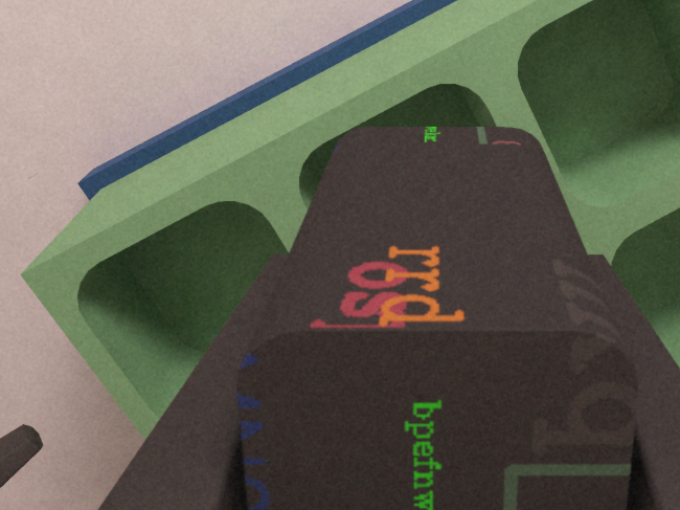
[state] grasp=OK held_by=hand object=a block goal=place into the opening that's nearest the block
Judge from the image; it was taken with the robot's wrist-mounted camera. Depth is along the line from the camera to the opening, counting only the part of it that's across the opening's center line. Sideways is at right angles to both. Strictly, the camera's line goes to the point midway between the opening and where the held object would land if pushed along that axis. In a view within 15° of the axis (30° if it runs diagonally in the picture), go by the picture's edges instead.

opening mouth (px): (422, 204)
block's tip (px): (438, 227)
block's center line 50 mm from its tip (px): (438, 380)
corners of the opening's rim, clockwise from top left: (281, 165), (467, 66), (552, 239), (380, 331)
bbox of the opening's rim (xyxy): [281, 66, 552, 331]
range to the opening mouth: 17.7 cm
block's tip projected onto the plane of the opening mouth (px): (417, 184)
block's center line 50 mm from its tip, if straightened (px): (498, 353)

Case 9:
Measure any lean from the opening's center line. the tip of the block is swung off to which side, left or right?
right

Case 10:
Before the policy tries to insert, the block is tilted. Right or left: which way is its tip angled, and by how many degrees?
Right, 10 degrees

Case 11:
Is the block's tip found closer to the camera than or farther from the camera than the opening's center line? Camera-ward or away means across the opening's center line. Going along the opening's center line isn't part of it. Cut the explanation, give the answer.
closer

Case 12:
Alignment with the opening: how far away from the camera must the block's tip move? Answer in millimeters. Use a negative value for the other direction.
4.7

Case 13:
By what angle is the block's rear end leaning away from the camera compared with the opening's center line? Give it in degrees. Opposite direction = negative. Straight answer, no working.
0

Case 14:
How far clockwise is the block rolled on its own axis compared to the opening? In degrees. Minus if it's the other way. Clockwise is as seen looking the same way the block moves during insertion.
27

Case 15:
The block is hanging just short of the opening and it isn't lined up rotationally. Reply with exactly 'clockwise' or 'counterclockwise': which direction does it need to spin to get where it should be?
counterclockwise
